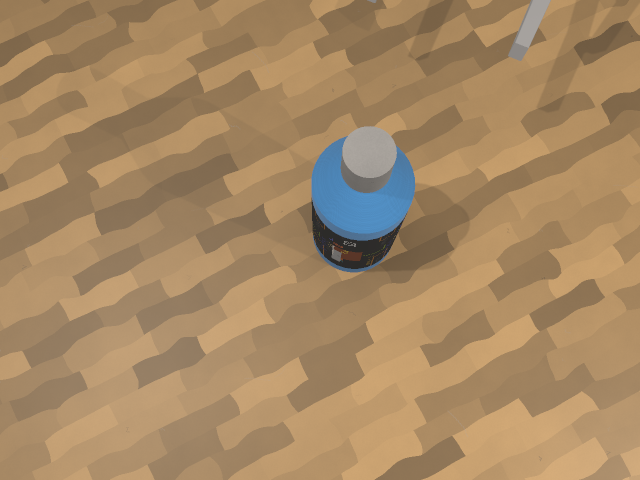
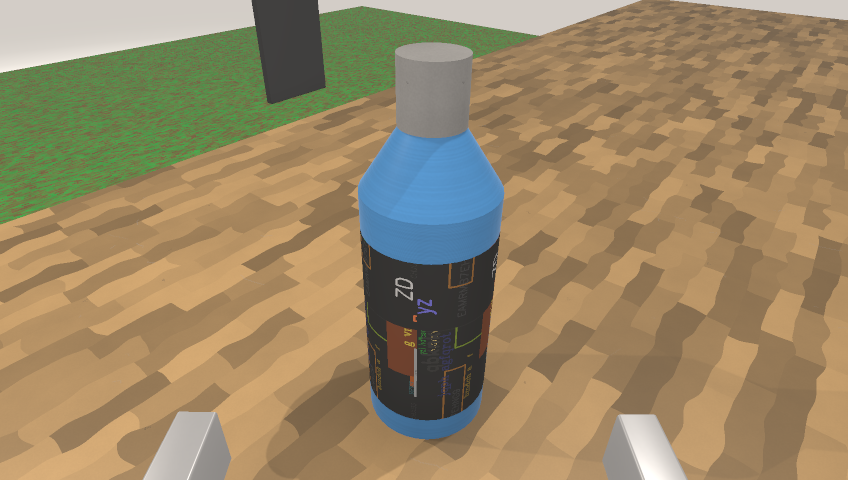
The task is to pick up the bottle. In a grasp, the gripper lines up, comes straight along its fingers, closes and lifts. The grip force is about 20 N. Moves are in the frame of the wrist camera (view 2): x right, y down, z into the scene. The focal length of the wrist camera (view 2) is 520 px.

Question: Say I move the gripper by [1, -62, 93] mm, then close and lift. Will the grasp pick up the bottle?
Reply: Yes.
